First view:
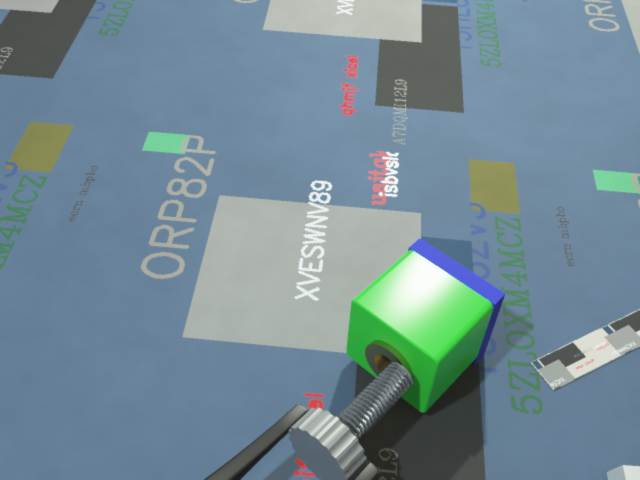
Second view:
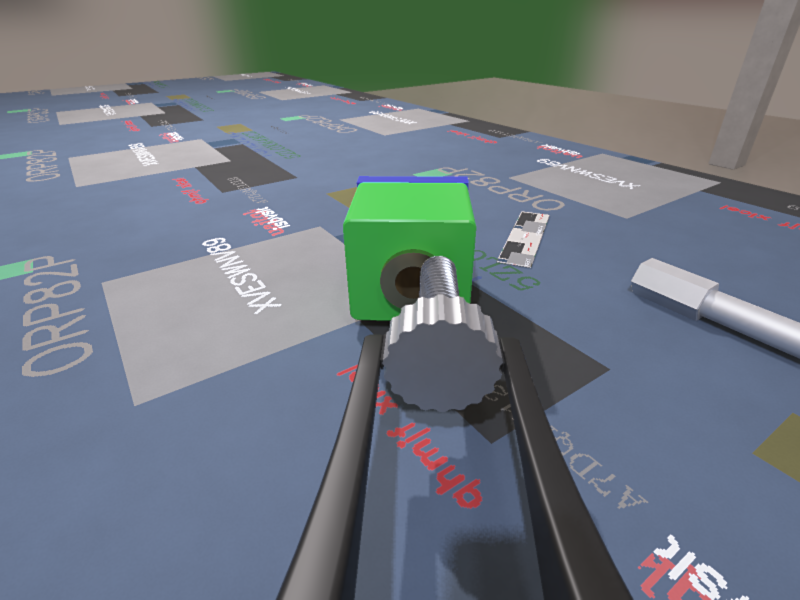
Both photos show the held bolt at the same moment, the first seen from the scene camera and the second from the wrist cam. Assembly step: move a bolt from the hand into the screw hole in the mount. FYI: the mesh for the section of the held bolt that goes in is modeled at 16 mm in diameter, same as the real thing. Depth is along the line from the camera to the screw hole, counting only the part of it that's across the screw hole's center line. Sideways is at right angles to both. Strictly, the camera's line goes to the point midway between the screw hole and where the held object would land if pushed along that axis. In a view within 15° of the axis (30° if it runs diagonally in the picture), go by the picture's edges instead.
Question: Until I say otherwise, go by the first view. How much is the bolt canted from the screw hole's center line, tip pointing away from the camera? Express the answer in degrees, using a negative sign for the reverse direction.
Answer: 0
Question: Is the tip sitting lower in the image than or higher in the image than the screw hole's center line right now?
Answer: lower
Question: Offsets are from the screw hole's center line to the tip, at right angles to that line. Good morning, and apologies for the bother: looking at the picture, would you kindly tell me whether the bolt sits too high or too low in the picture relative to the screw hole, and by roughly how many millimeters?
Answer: Too low, by 8.1 mm
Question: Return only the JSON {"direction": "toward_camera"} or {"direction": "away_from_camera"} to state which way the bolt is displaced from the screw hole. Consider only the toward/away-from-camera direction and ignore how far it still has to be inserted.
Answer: {"direction": "toward_camera"}
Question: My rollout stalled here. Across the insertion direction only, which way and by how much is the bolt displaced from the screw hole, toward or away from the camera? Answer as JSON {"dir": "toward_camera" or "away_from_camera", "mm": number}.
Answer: {"dir": "toward_camera", "mm": 10.5}
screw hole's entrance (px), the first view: (386,366)
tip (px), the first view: (401,373)
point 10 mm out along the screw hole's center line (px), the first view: (374,378)
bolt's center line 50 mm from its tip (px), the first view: (338,436)
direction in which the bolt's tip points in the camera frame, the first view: [0.68, -0.53, 0.51]
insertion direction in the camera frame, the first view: [0.68, -0.53, 0.51]
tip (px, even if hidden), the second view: (438,270)
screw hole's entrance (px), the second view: (413,282)
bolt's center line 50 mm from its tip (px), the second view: (440,339)
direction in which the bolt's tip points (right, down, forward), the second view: [0.05, -0.53, 0.84]
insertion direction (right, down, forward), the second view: [0.05, -0.53, 0.84]
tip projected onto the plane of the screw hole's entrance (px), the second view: (438,268)
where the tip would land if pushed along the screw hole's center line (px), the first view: (404,371)
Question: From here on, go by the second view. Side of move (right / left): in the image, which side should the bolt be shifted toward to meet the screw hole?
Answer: Left
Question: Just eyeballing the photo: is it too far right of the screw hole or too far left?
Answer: It's too far right.
